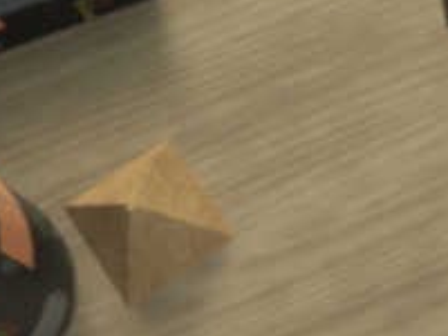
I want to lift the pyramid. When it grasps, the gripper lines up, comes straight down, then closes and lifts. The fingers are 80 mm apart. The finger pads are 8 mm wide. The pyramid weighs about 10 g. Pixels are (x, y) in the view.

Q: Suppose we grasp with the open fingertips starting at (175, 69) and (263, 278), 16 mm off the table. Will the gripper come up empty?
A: Yes.
